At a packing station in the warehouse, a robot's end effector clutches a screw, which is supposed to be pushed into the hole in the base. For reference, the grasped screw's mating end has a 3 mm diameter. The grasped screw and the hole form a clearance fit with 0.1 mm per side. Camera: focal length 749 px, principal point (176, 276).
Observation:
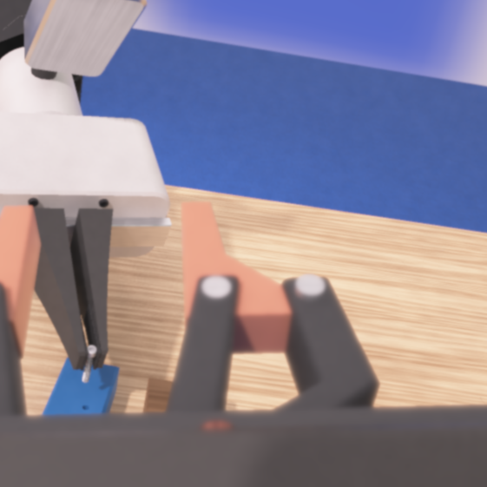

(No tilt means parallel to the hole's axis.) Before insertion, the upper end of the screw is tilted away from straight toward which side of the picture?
Right

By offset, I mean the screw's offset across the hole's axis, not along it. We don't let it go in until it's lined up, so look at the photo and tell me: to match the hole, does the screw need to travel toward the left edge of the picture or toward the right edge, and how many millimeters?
Toward the right edge, 1.7 mm

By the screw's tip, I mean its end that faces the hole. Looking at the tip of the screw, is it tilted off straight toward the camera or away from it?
Away

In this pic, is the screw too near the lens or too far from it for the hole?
Too far

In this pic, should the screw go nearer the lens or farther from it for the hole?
Nearer

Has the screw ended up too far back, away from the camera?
Yes
